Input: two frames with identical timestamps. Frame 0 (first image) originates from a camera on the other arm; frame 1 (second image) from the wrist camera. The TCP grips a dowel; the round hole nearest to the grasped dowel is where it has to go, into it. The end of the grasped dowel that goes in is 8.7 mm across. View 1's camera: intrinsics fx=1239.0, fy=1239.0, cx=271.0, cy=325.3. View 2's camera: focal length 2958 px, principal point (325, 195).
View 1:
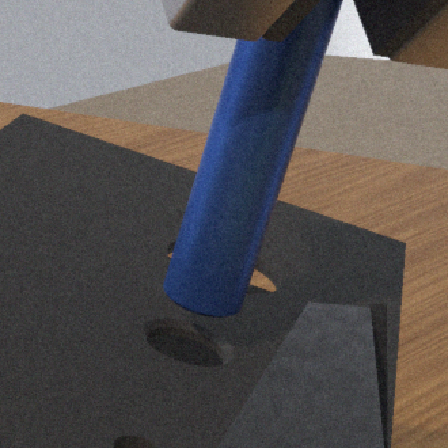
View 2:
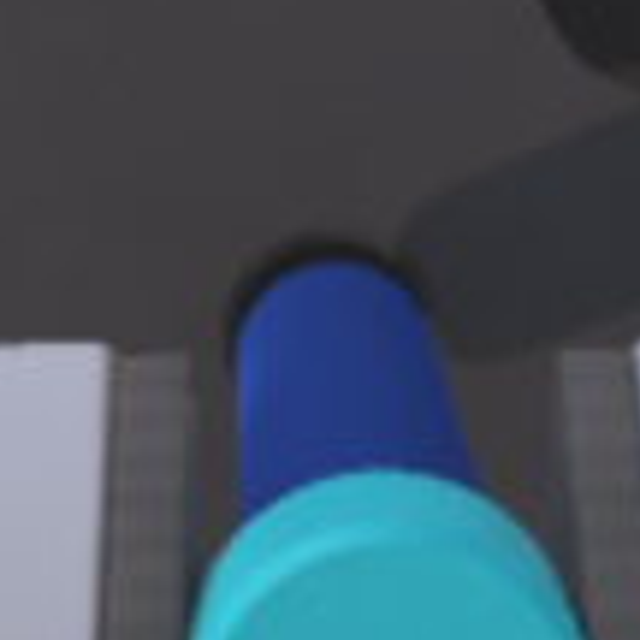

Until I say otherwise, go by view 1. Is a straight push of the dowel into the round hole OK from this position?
Yes. It's lined up and straight, so guide it straight in.
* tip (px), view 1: (201, 299)
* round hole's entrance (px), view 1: (188, 341)
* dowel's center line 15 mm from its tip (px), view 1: (241, 171)
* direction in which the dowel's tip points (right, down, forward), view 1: [-0.30, 0.87, 0.40]
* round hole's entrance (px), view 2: (331, 336)
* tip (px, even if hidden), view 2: (335, 357)
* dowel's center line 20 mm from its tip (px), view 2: (350, 458)
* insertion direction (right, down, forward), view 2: [-0.03, -0.13, 0.99]
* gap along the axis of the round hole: 0.0052 m
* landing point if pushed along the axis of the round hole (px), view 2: (331, 336)
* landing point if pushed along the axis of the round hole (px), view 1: (188, 341)
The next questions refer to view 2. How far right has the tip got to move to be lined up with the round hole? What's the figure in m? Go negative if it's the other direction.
0.0000
